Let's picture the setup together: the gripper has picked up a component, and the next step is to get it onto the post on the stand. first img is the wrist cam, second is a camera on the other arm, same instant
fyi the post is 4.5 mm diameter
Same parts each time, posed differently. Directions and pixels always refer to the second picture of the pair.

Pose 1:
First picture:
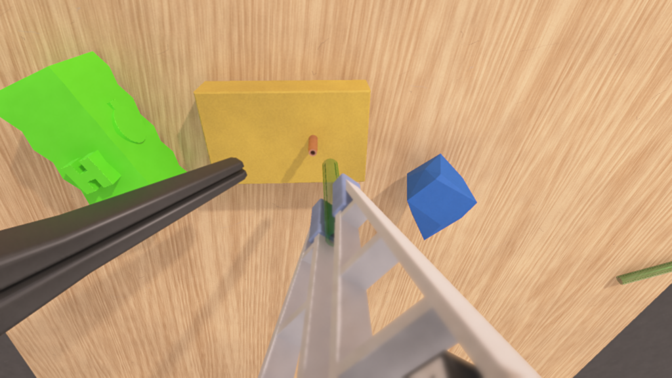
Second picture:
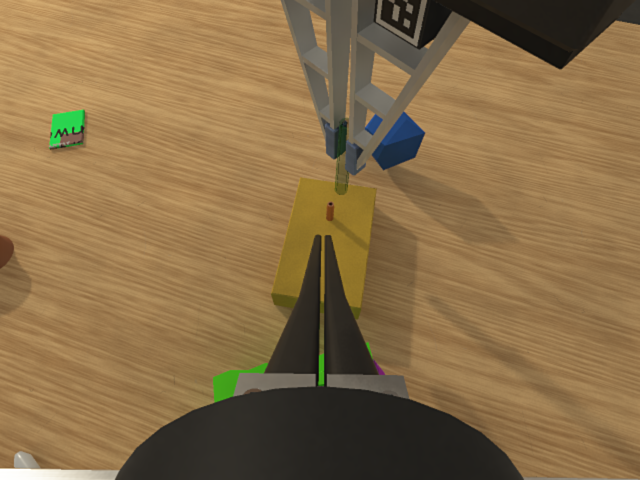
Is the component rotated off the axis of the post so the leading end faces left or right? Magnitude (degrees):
0 degrees
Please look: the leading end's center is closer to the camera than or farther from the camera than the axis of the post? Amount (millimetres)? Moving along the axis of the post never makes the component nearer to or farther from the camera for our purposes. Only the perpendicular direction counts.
7.1 mm farther
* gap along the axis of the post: 3.7 mm

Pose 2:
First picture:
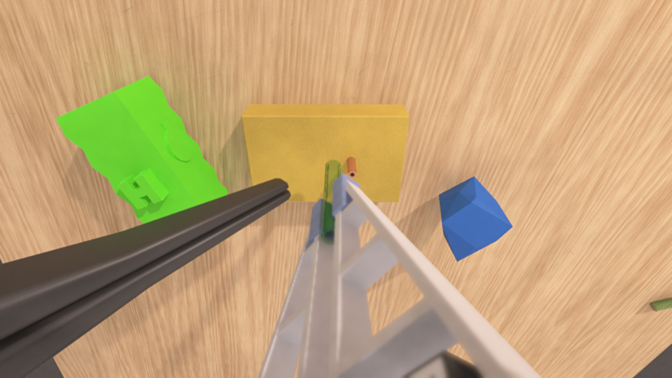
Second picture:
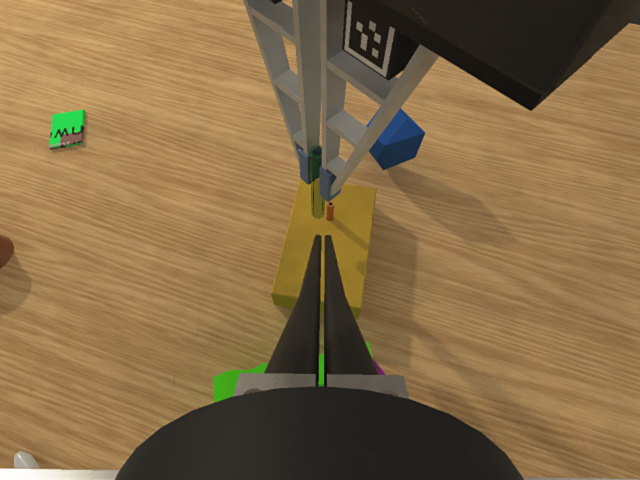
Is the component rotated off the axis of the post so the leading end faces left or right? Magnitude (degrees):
0 degrees
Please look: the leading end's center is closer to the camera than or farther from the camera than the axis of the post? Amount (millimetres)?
7.9 mm closer
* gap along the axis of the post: 2.5 mm

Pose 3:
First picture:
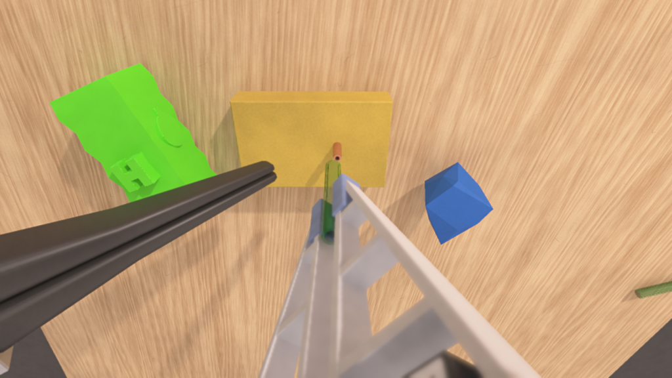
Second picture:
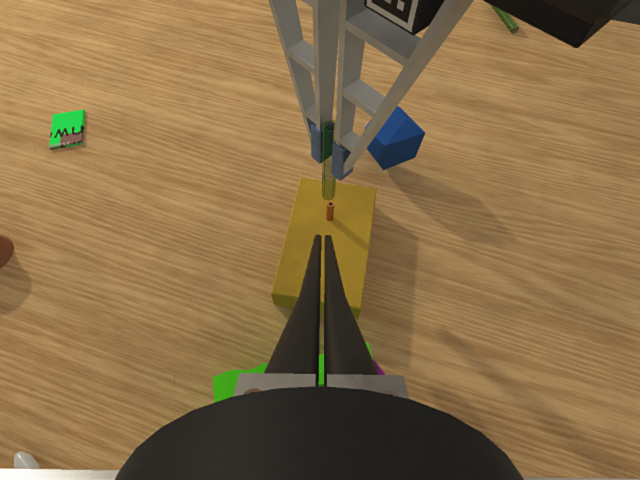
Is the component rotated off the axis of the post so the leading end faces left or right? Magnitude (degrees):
0 degrees
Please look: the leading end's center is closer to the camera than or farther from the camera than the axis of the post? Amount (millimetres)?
1.8 mm closer
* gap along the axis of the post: 10.9 mm
